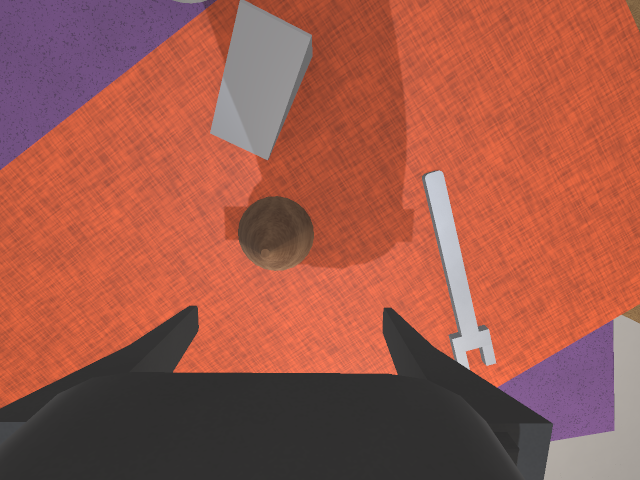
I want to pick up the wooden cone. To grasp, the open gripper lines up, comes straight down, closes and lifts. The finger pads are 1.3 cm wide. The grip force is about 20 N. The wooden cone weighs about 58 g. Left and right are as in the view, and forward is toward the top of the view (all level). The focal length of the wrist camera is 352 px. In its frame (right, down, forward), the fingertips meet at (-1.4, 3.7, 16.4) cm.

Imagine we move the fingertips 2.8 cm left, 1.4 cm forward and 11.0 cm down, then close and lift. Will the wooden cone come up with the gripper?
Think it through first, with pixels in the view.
Open fingertips: (207, 240) and (320, 241)
Their height above the table: 5.0 cm
Way in: clear.
The fingers overlap it by 2.2 cm from their tips.
Width at the pads: 2.4 cm
Once gripped, the pads press on it about 25° from head-on.
Weight: about 58 g
Center of mass: (273, 238), 0.4 cm horizontally from the middle of where it's gripped
The pads can hold that.
Answer: Yes.
